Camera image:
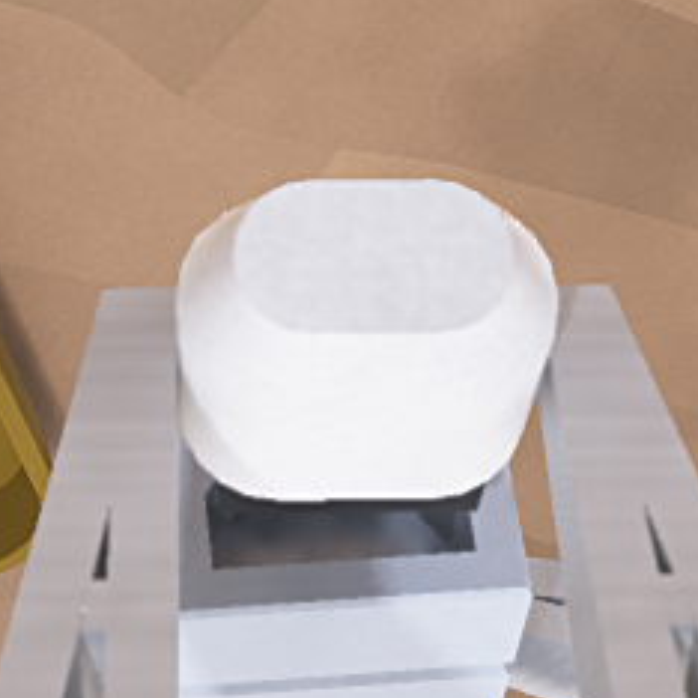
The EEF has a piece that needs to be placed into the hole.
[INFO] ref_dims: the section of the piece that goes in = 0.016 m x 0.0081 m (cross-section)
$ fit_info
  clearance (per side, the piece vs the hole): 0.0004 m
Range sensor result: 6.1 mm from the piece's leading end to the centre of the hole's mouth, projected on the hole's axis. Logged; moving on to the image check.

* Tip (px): (344, 451)

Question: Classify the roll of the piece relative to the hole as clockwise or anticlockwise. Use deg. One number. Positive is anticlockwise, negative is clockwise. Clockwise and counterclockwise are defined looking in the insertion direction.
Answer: -5

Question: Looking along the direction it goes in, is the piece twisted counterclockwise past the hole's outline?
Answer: No.
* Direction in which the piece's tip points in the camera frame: [-0.03, 0.38, 0.92]
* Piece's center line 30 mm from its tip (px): (372, 265)

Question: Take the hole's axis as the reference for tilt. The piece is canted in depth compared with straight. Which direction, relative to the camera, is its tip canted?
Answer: Away from the camera

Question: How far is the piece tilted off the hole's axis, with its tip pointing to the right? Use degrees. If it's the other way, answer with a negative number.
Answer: 0
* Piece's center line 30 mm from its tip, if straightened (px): (388, 159)
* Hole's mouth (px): (336, 499)

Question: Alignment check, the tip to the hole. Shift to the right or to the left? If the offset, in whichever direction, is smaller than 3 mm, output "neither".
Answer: neither
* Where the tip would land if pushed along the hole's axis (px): (337, 500)

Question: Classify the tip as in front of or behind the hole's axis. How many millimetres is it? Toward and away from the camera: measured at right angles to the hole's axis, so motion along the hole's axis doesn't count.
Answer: 0.0 mm
